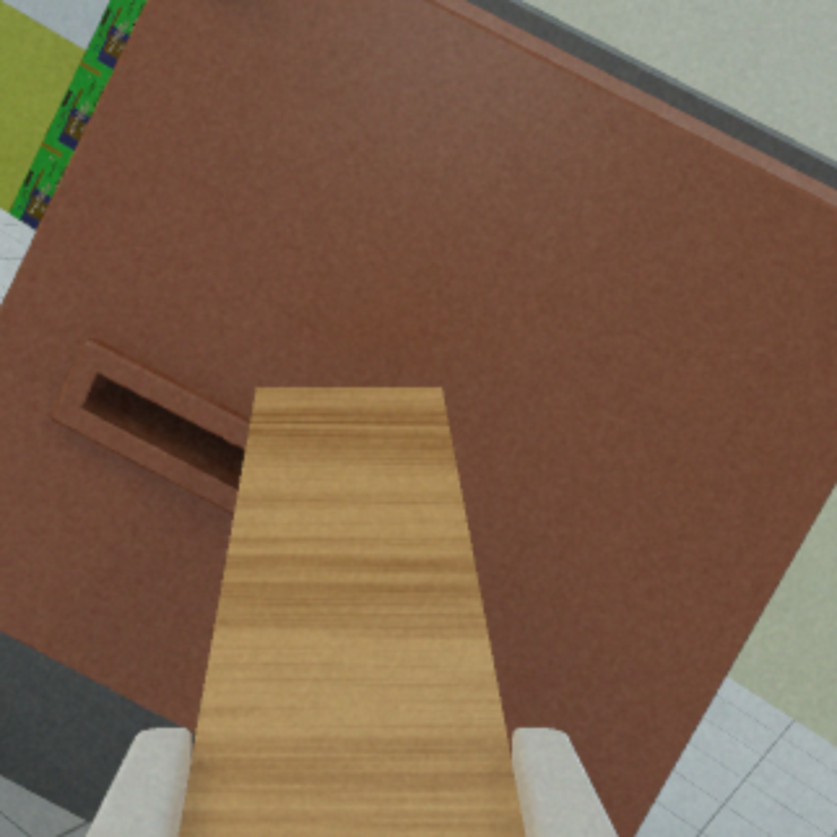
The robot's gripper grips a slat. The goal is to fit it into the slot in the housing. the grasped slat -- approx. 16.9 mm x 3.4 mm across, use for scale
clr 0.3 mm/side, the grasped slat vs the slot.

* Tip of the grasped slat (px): (349, 404)
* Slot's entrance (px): (167, 432)
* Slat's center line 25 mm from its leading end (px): (349, 492)
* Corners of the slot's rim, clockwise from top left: (97, 373), (255, 456), (238, 491), (80, 408)
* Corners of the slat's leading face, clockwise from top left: (256, 386), (441, 386), (441, 422), (257, 422)
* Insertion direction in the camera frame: [0.10, -0.13, 0.99]
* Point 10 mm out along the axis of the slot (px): (146, 458)
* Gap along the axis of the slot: 8.9 mm
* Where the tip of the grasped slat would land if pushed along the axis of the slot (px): (358, 383)
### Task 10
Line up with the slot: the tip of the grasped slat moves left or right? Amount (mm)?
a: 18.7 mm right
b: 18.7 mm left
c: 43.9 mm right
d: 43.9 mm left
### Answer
b
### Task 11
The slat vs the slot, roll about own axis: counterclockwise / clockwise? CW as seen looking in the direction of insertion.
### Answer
Counterclockwise
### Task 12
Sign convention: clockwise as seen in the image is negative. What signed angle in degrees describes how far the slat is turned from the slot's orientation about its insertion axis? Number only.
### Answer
27
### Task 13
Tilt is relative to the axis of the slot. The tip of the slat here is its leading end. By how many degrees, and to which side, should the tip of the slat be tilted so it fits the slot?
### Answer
6° to the right
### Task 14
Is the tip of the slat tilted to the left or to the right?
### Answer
The tip is tilted to the left.
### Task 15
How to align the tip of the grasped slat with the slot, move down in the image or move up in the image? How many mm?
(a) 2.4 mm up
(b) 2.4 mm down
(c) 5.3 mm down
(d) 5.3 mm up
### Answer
c
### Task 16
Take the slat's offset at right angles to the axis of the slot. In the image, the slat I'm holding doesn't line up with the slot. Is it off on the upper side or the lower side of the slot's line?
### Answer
upper
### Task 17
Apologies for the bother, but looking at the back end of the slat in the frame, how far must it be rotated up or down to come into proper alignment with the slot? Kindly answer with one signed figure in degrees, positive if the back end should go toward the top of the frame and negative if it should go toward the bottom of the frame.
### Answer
+3°
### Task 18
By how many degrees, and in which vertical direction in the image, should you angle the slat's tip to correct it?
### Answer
3° down
